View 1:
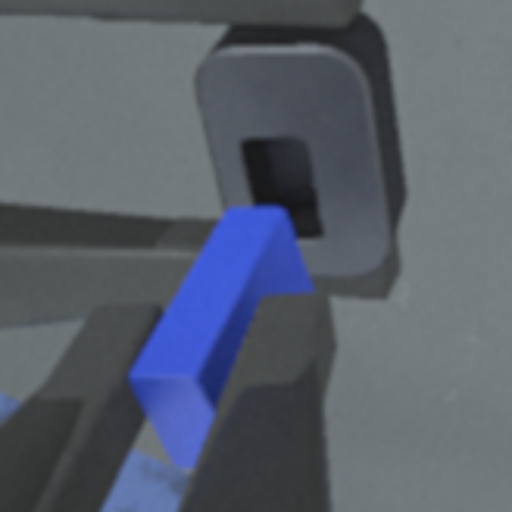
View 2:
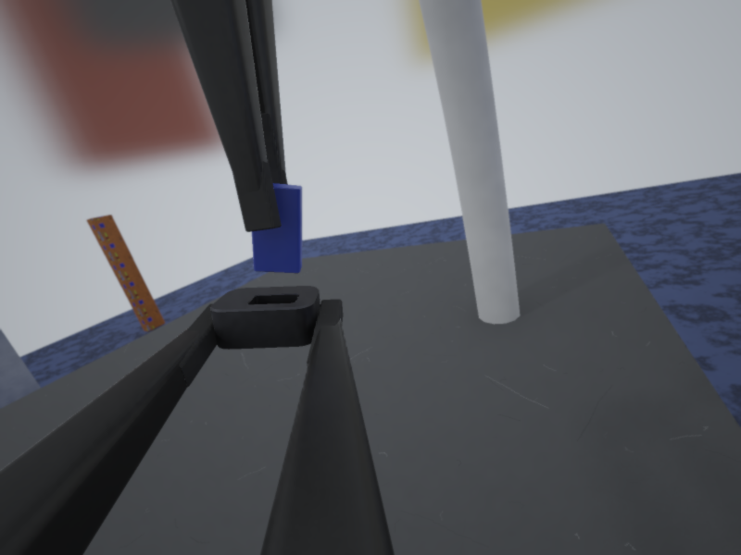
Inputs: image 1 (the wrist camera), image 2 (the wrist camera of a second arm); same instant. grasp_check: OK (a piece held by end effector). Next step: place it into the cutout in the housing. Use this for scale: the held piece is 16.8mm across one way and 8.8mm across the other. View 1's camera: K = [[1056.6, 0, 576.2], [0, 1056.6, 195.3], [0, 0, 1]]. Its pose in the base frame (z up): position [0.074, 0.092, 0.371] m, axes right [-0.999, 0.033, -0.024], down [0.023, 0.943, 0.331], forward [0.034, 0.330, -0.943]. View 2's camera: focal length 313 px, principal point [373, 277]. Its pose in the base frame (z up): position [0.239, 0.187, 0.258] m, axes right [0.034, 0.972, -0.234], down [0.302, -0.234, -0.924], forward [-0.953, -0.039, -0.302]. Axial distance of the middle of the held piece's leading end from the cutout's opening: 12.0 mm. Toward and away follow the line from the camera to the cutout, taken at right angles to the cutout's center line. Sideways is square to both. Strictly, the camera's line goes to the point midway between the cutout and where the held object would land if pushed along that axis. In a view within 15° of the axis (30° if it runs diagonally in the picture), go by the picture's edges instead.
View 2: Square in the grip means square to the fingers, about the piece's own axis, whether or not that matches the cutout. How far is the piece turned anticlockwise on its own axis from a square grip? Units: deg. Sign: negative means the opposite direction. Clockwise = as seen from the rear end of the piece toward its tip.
5

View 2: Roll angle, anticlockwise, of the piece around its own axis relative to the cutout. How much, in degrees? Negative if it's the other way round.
4

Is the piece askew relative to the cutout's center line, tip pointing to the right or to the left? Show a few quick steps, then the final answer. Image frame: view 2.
Tip at [278, 268]
30 mm back along its center line: [276, 187]
If it were straight, that would be at [268, 186]
The difference has a component of 7.4 px to the right
At about 2.98 px/mm, that's 7.4 / 2.98 = 2.5 mm
Its rear end leans asin(2.5 / 30) = 5° that way, so its tip points to the left
So: Left

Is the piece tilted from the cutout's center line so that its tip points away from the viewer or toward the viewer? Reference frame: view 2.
Away

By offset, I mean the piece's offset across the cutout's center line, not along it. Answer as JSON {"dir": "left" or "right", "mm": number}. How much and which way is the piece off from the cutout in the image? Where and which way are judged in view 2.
{"dir": "right", "mm": 3.1}

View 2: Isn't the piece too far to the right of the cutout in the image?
Yes
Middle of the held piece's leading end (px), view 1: [271, 253]
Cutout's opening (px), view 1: [281, 191]
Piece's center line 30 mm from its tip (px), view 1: [186, 419]
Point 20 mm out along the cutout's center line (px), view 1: [243, 269]
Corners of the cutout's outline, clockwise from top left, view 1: [237, 139], [304, 138], [323, 240], [260, 241]
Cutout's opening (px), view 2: [274, 298]
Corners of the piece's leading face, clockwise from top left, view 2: [258, 262], [302, 265], [299, 273], [253, 271]
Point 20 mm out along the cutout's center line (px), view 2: [267, 248]
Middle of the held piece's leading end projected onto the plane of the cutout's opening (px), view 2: [282, 297]
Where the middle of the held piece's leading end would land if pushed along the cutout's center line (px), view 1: [293, 207]

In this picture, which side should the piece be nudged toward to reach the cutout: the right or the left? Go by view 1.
It should be nudged toward the left.

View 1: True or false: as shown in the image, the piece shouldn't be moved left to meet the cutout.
False
